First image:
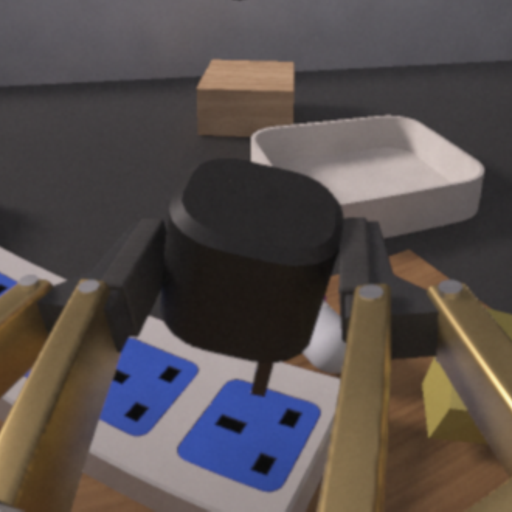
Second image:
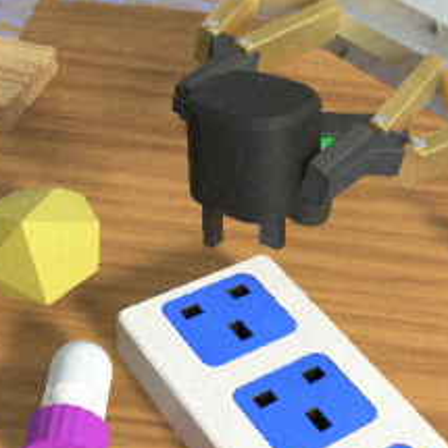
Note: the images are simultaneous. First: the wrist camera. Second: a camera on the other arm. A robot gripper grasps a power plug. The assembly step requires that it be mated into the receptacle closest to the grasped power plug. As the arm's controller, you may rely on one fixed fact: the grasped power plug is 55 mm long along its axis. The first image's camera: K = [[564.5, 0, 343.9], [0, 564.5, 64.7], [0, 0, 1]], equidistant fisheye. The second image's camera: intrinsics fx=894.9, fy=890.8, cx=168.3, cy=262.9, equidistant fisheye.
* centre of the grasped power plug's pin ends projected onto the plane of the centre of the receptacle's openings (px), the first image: (239, 436)
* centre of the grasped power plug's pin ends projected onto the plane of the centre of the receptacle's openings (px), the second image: (241, 317)
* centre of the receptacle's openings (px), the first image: (251, 431)
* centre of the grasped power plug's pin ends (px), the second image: (254, 238)
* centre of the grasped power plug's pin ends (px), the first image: (231, 352)
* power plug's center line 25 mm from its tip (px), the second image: (254, 175)
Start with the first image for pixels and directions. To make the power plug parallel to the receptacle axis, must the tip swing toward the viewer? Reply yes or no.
yes
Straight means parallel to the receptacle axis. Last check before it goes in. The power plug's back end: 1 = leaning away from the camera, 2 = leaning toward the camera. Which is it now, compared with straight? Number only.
2
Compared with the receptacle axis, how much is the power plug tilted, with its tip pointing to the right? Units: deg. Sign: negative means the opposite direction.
-10
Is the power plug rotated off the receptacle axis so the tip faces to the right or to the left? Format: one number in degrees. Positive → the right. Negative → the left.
-10
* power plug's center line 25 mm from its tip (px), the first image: (242, 291)
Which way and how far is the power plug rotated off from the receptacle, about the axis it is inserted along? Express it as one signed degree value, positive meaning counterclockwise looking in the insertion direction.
+18°
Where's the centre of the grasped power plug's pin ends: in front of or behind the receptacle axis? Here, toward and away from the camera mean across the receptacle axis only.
in front
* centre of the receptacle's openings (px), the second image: (229, 317)
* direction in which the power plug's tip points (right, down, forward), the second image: [0.05, 0.82, 0.56]
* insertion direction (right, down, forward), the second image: [-0.05, 0.72, 0.69]
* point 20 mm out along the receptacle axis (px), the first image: (248, 393)
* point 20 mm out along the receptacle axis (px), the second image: (234, 280)
